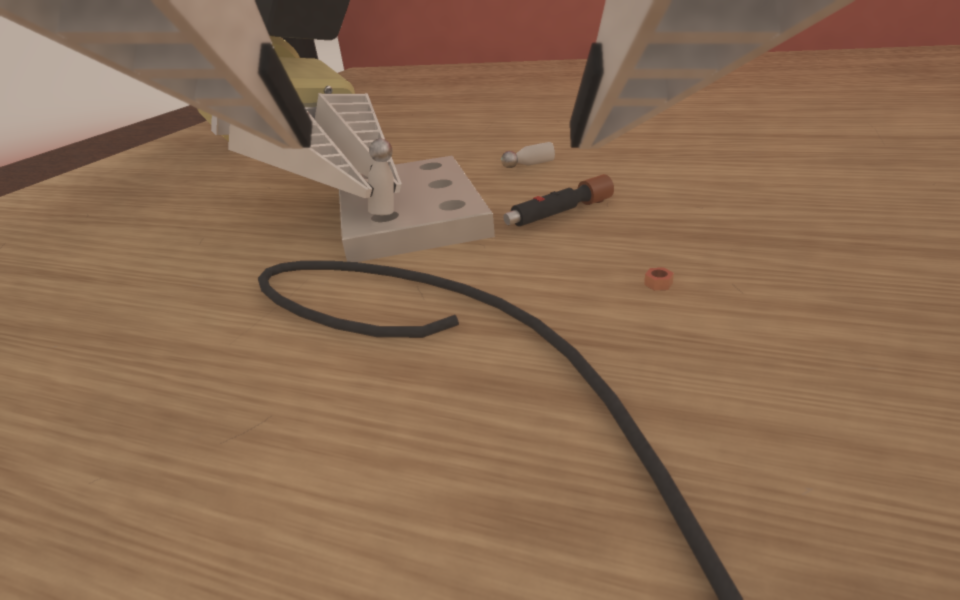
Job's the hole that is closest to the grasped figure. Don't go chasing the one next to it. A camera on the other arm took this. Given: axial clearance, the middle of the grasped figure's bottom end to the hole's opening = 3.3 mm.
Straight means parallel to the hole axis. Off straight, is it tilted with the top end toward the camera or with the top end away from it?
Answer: Top away
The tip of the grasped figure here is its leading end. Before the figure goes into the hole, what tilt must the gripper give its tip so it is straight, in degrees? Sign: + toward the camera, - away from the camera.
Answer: -4.8°
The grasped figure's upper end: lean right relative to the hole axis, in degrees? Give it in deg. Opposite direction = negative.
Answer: +10.7
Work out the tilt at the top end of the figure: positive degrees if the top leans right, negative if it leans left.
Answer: +10.7°
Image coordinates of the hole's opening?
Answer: (385, 216)
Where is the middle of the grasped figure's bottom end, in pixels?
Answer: (380, 212)
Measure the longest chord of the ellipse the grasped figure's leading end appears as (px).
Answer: 23 px
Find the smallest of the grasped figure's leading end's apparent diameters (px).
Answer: 6 px
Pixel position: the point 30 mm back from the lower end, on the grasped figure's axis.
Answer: (380, 149)
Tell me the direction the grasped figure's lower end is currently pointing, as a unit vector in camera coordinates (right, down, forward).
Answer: [-0.08, 0.91, 0.41]
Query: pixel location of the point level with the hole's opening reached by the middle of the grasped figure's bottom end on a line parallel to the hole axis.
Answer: (381, 218)
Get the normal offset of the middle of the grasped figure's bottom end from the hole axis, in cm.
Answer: 0.23 cm
